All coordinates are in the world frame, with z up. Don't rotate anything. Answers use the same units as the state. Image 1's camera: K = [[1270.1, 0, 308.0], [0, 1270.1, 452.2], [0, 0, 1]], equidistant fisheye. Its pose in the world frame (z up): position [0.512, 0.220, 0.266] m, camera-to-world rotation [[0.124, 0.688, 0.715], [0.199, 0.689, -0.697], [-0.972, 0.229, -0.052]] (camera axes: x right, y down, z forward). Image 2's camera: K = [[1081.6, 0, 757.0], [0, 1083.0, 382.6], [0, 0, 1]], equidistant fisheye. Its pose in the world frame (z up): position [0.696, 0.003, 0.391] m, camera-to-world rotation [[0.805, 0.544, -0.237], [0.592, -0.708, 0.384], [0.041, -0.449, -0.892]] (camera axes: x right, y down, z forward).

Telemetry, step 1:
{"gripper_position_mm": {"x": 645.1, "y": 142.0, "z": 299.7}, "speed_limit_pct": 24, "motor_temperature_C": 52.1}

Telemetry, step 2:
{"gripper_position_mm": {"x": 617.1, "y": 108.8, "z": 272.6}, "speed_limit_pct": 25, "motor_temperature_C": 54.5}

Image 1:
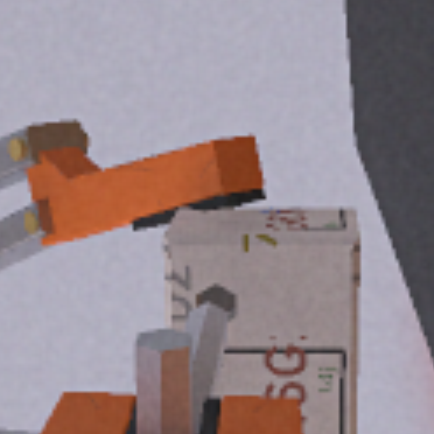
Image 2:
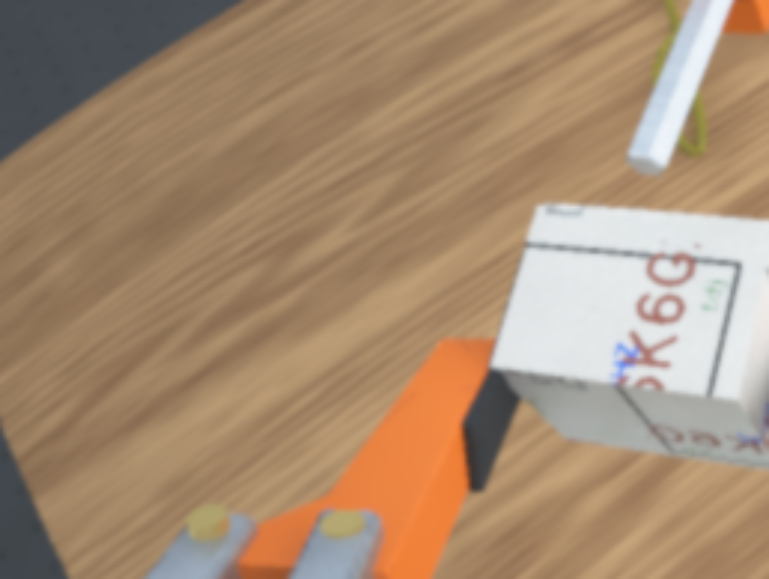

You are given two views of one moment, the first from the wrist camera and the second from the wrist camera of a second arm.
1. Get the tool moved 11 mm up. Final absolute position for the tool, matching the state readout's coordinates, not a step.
{"x": 617.1, "y": 108.8, "z": 283.6}
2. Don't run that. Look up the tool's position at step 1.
{"x": 645.1, "y": 142.0, "z": 299.7}
